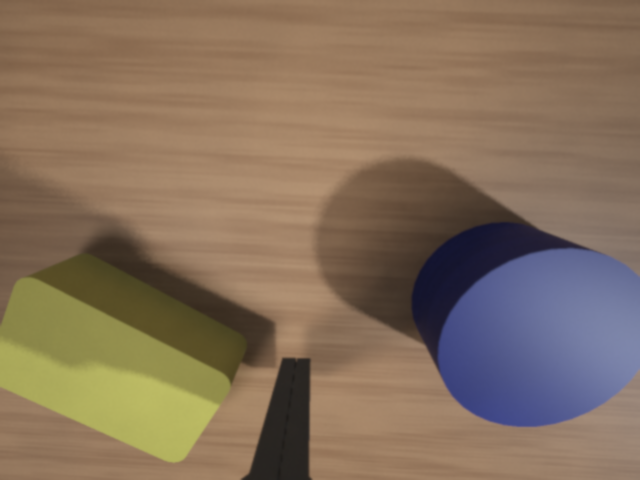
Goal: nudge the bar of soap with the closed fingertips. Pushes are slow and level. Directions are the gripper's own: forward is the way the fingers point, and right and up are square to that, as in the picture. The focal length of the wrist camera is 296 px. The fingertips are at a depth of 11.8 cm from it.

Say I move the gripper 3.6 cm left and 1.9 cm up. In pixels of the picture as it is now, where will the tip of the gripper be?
[201, 337]

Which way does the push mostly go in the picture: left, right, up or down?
left

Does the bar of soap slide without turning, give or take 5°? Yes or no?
No
